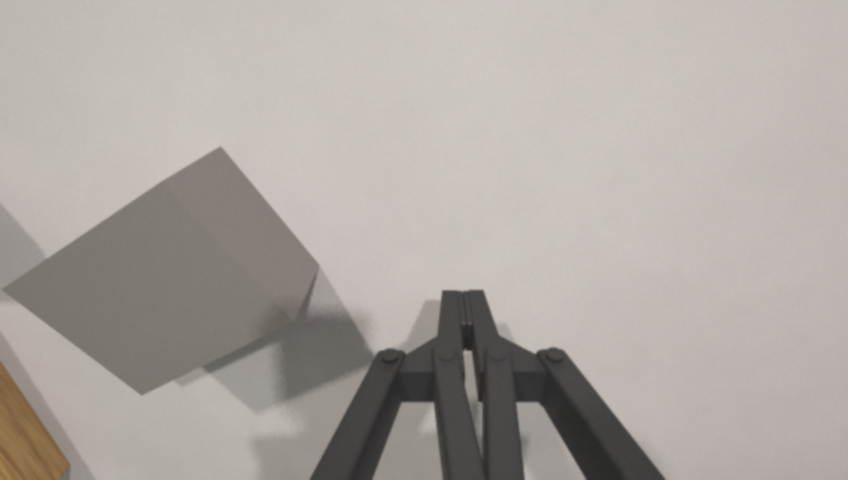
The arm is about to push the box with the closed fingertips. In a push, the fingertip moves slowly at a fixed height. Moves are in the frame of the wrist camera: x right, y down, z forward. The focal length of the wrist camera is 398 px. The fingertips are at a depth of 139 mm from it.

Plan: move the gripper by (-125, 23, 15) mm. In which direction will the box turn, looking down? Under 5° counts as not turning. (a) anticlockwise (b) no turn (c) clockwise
c
